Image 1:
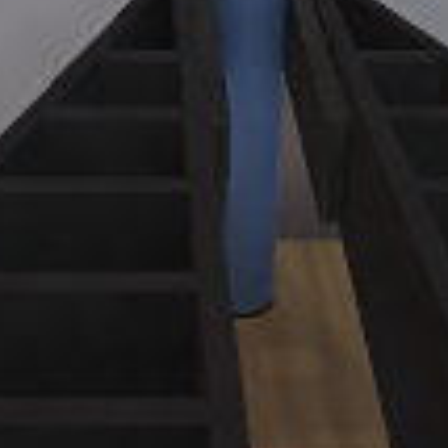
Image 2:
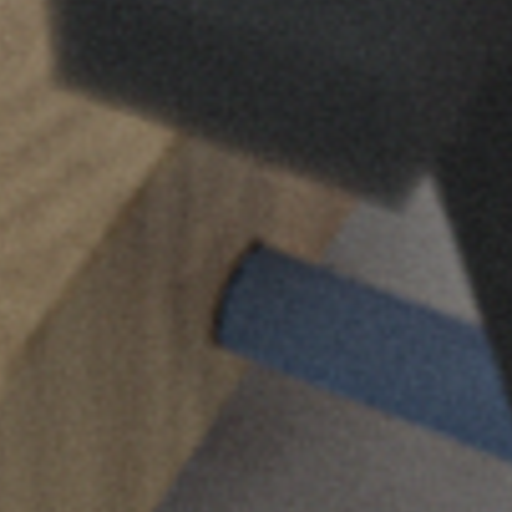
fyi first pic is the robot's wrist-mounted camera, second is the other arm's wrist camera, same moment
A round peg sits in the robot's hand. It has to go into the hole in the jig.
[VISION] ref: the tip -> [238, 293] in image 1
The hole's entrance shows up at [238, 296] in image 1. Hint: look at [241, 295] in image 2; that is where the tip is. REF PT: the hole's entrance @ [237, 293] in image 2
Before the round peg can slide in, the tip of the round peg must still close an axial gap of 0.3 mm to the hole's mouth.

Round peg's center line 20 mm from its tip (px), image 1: [243, 147]
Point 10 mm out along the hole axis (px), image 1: [240, 222]
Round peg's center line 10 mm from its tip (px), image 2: [366, 344]
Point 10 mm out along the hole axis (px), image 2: [361, 345]
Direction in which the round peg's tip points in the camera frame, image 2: [-0.86, -0.37, 0.34]
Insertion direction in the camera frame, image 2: [-0.87, -0.39, 0.31]
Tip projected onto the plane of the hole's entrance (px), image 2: [237, 294]
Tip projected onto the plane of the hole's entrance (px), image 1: [238, 296]
